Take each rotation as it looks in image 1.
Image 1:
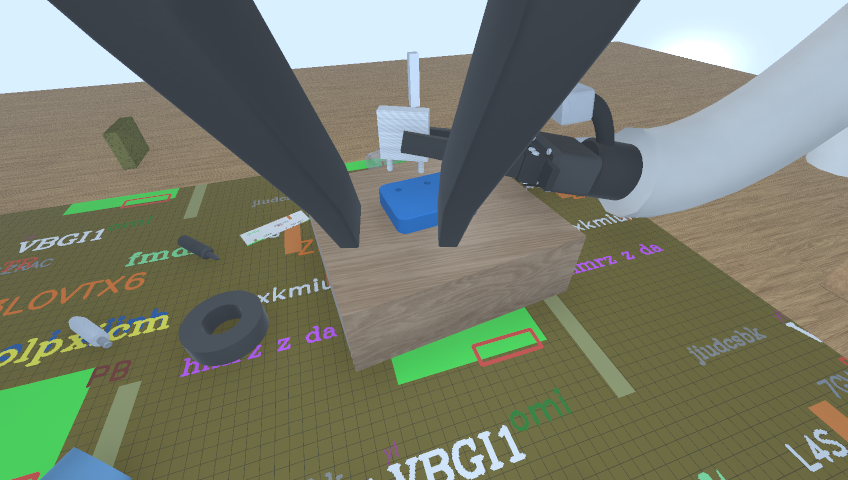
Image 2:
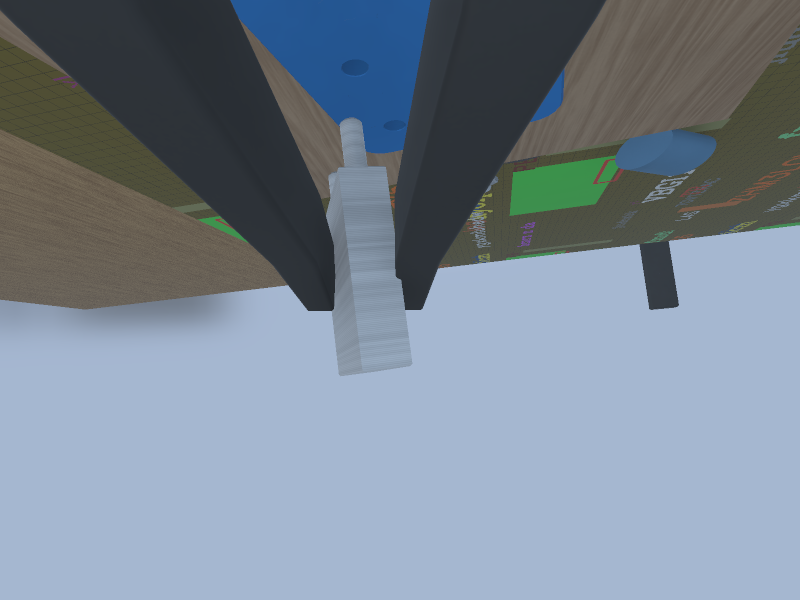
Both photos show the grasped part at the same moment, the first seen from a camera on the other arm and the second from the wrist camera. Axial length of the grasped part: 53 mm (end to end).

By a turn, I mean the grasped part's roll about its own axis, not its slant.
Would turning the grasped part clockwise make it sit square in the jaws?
no
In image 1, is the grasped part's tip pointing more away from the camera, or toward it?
away
